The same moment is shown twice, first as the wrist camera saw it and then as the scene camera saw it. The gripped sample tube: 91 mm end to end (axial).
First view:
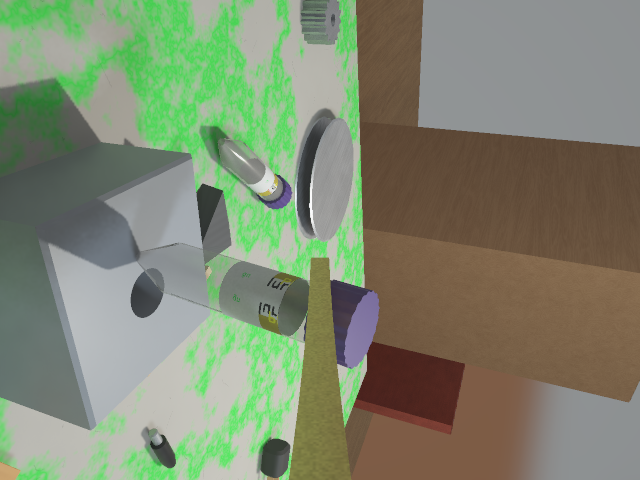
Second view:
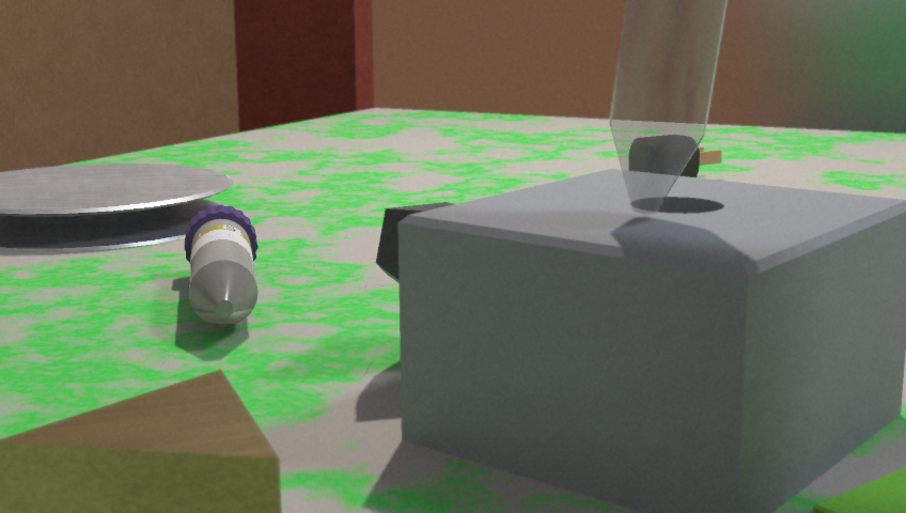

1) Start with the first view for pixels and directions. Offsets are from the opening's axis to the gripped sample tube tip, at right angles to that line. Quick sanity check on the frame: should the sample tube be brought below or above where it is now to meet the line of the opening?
Below
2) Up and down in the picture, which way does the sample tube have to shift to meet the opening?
Down
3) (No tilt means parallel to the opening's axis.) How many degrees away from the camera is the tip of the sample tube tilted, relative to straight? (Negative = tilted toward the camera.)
7°
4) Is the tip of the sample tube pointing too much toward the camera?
No
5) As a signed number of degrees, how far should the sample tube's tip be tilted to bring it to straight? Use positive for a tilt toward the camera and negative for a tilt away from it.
+7°
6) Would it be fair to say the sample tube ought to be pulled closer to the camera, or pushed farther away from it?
pushed
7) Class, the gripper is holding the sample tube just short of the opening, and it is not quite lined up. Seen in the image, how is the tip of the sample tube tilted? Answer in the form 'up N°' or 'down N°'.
up 5°
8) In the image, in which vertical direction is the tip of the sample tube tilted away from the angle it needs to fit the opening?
Up
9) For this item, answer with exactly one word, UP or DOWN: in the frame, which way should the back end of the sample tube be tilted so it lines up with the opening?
UP
